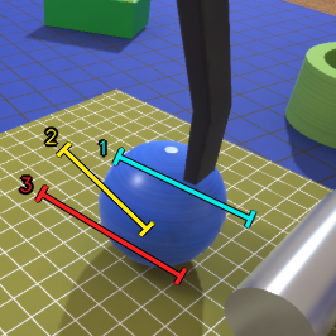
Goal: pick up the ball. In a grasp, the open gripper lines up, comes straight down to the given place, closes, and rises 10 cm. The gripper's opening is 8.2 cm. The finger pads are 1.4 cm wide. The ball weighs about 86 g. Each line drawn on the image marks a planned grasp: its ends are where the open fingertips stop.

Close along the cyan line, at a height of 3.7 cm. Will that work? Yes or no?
Yes
